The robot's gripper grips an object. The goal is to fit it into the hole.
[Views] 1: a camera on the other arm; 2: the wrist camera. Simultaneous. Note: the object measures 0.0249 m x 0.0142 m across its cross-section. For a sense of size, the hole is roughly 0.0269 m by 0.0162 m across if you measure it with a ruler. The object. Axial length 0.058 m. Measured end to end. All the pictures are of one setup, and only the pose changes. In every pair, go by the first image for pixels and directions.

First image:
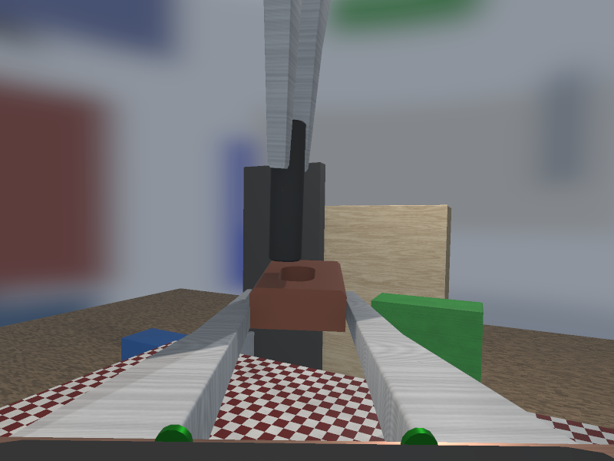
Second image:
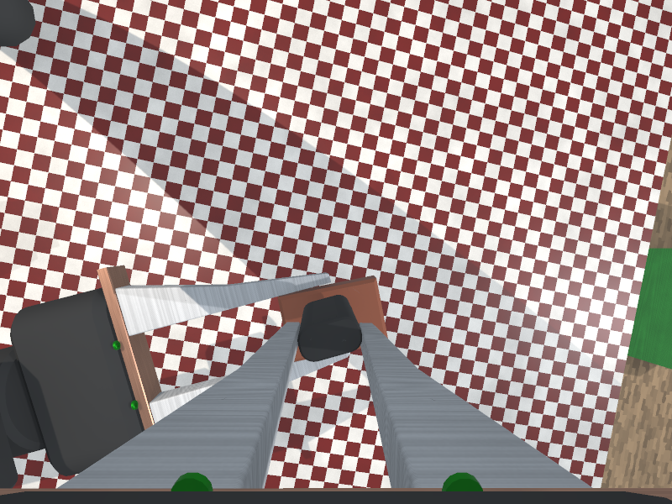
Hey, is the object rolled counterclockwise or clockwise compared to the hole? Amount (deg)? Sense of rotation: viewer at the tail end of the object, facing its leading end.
4° counterclockwise
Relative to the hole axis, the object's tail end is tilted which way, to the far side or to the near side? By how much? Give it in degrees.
2° to the far side
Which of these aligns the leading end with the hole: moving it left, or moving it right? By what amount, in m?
0.0053 m right
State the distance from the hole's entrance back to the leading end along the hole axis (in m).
0.0074

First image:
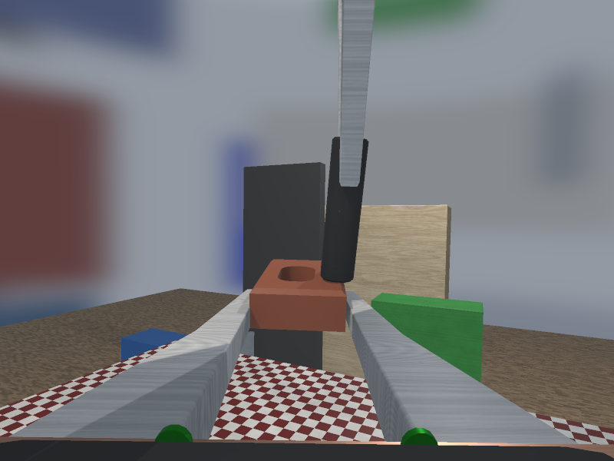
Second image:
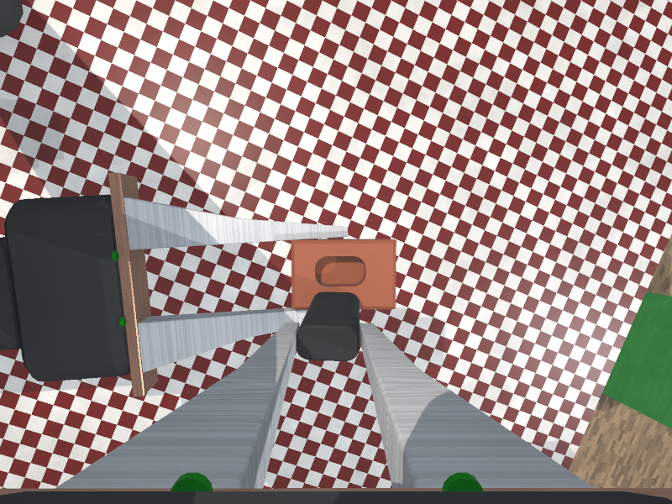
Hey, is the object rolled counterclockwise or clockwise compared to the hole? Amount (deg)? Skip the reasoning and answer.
1° clockwise
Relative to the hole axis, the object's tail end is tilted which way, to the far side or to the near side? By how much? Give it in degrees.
4° to the near side
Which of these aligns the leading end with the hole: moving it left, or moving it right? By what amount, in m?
0.0176 m left
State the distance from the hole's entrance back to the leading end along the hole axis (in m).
0.0012

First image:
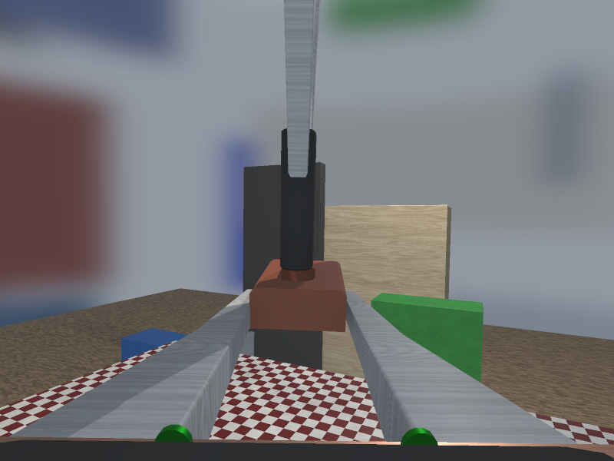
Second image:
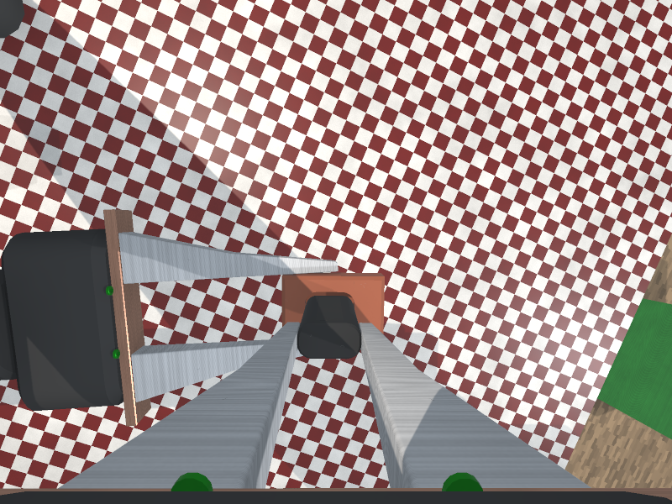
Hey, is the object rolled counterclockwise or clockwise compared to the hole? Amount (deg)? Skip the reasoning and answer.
0°
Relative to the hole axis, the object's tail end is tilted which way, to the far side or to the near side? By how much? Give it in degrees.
0°
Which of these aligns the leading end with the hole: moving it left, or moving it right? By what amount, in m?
0.0000 m
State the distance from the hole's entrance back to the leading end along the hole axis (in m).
0.0041

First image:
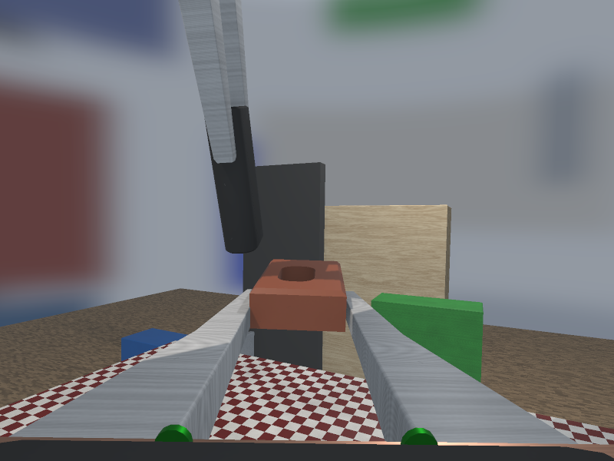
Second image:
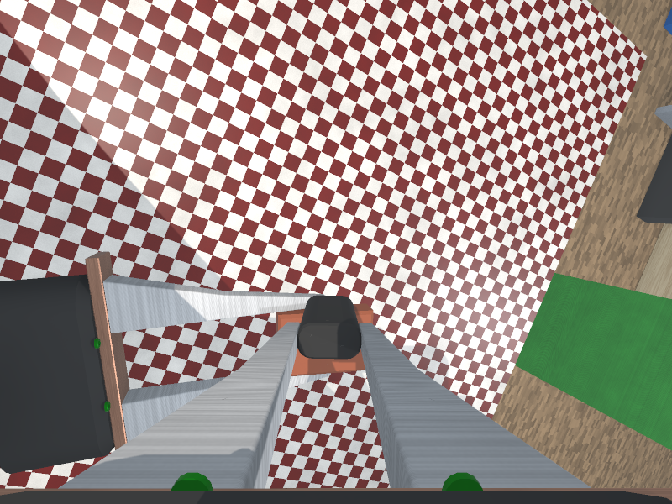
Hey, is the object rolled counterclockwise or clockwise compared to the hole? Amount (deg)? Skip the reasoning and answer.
1° clockwise
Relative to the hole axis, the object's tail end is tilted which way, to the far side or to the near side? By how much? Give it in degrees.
11° to the near side
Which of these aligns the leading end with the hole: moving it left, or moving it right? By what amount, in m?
0.0233 m right
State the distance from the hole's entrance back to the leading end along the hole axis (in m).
0.0131
